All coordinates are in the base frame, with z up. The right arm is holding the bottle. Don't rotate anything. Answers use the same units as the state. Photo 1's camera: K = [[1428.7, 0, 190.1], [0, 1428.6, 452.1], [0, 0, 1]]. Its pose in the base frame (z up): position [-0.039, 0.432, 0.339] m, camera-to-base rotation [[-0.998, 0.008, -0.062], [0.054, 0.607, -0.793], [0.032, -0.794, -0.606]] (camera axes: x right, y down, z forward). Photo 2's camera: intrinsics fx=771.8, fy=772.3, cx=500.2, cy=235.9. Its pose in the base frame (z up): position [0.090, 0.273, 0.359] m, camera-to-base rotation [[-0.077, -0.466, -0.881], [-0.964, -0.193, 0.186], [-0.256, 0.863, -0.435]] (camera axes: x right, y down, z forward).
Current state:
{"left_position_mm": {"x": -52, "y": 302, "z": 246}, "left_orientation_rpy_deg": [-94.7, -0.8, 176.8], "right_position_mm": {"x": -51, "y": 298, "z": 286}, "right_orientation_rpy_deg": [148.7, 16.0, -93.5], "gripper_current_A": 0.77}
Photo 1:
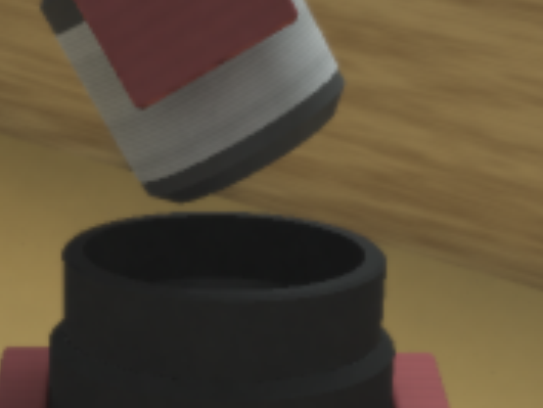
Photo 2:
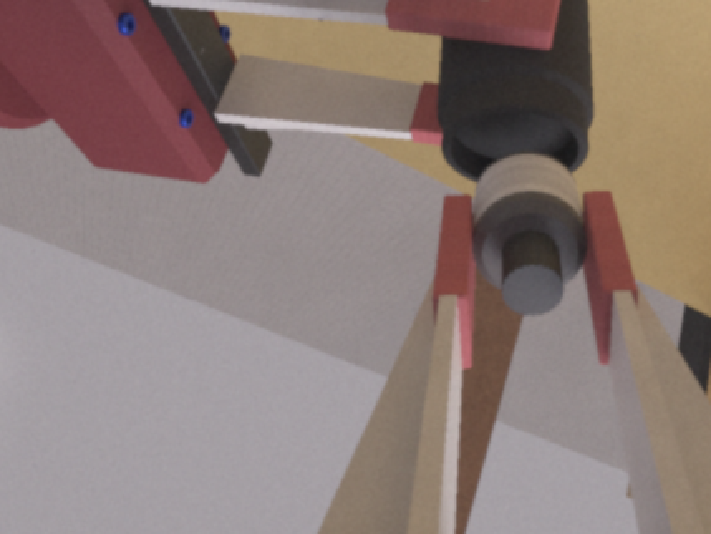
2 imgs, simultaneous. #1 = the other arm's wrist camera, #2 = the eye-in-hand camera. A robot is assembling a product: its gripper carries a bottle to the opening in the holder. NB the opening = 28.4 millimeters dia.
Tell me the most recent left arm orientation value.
[-94.7, -0.8, 176.8]
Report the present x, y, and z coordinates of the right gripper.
{"x": -51, "y": 298, "z": 286}
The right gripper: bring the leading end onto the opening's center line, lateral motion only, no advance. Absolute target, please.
{"x": -48, "y": 300, "z": 287}
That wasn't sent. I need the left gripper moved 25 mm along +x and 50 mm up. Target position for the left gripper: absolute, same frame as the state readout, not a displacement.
{"x": -27, "y": 302, "z": 296}
